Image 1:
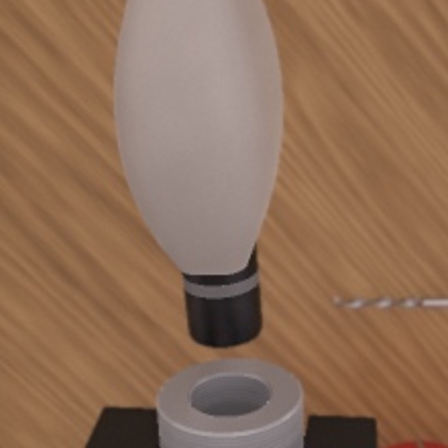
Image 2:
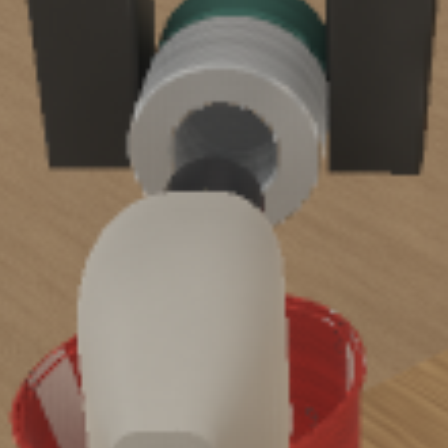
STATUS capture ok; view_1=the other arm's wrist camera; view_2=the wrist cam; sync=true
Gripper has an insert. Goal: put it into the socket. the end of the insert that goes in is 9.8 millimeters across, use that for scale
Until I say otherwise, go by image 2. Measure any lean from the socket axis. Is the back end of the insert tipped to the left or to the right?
right
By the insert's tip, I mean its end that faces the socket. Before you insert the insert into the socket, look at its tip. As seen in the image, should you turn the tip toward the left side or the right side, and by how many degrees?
The right side, 2 degrees
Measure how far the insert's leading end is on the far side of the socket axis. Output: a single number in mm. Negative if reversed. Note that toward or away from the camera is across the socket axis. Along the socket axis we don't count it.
0.0
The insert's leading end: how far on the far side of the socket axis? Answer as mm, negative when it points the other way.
0.0
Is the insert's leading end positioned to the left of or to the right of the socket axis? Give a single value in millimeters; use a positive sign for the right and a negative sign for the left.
0.1
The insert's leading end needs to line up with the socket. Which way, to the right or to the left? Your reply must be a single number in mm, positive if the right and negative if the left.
-0.1
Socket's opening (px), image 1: (230, 393)
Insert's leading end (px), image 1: (226, 330)
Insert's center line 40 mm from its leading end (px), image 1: (196, 25)
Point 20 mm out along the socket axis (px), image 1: (223, 258)
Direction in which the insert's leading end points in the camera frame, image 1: [0.03, 0.90, 0.44]
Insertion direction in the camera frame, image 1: [-0.01, 0.90, 0.44]
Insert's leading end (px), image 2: (214, 199)
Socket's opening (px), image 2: (224, 153)
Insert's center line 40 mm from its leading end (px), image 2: (176, 433)
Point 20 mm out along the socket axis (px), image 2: (200, 251)
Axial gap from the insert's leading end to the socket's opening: 9.6 mm
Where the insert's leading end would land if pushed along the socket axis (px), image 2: (225, 154)
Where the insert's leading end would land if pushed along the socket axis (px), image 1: (229, 392)
